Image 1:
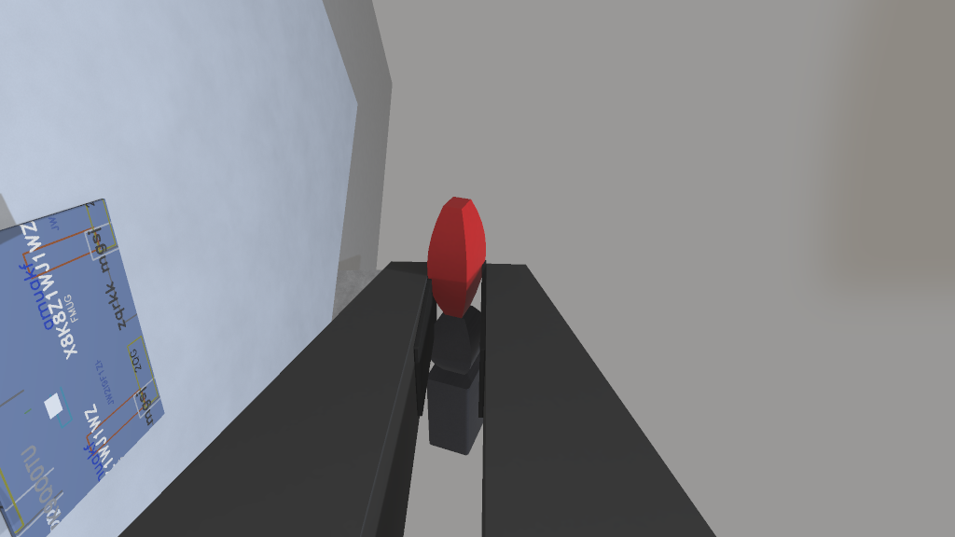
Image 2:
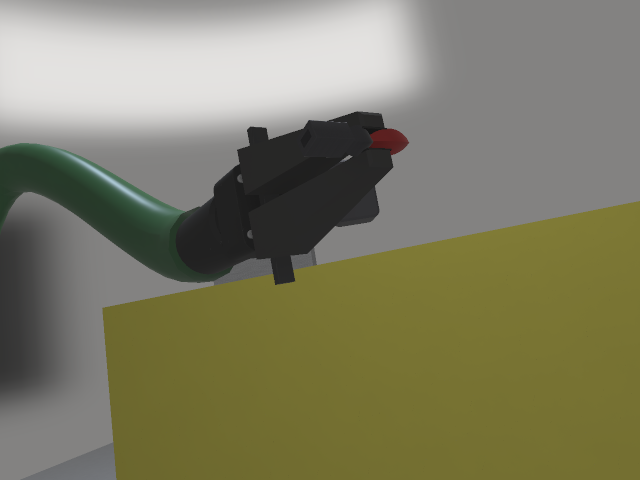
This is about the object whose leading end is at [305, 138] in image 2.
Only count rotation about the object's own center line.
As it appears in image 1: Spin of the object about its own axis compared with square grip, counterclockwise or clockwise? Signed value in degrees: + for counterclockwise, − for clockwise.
-19

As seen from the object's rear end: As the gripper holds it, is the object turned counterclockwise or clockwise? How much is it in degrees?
clockwise, 19 degrees
